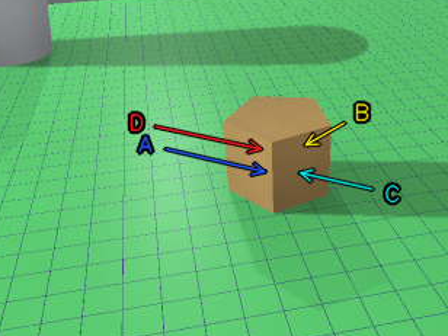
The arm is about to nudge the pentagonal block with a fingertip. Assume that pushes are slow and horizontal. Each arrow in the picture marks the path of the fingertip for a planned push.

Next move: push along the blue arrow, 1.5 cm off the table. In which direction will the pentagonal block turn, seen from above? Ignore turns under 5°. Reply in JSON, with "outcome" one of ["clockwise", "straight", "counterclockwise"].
{"outcome": "counterclockwise"}
